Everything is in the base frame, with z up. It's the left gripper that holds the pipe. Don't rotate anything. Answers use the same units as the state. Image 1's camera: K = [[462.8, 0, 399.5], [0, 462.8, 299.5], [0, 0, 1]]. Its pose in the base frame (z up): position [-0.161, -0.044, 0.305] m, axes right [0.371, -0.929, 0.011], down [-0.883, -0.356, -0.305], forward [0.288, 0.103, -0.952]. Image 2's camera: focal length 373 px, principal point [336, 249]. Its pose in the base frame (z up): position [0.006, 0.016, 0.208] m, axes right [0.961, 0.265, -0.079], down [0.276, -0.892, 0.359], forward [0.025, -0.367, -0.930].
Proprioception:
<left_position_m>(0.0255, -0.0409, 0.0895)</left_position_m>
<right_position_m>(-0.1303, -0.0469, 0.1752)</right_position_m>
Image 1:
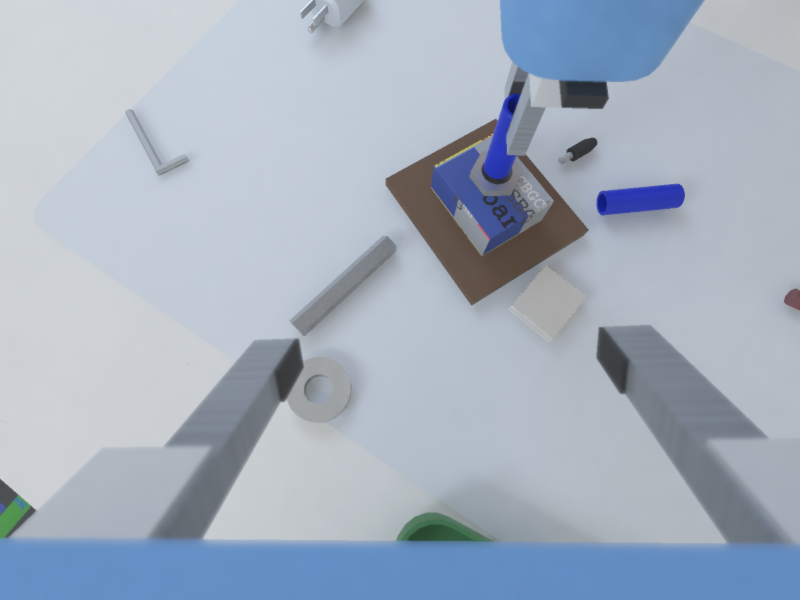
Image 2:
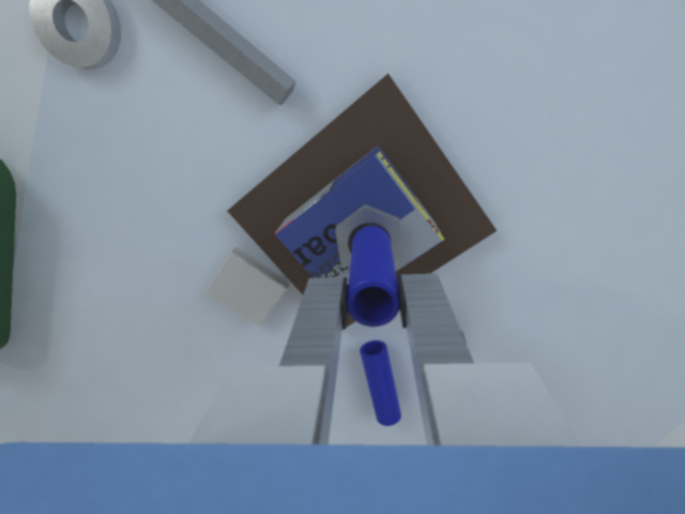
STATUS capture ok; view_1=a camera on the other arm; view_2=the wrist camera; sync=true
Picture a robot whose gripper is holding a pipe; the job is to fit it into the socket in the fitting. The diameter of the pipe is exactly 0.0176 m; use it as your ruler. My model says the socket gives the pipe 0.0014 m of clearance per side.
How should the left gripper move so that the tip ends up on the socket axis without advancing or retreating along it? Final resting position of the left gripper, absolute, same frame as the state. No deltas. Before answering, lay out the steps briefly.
Now at (0.0255, -0.0409, 0.0895)
Move by (-0.0008, -0.0007, 0.0000)
x: 0.0255 - 0.0008 = 0.0247
y: -0.0409 - 0.0007 = -0.0416
z: 0.0895 + 0.0000 = 0.0895
So: (0.0247, -0.0416, 0.0895)
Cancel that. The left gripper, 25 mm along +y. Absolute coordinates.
(0.0255, -0.0159, 0.0895)
